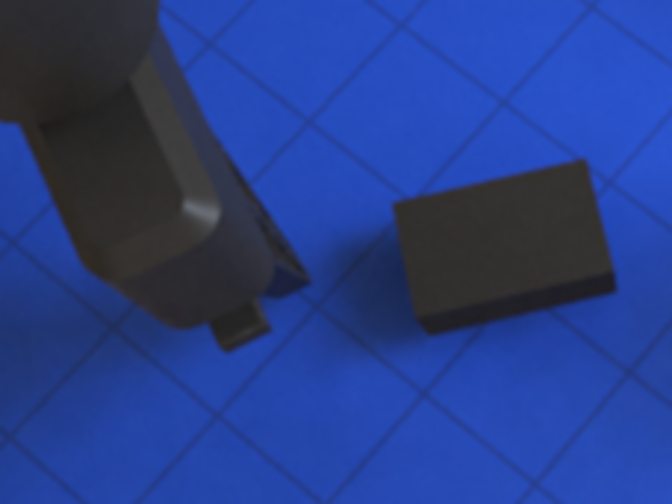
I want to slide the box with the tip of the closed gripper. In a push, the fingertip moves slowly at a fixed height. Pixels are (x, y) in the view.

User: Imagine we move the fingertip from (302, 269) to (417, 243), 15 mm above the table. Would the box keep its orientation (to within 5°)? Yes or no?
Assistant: Yes
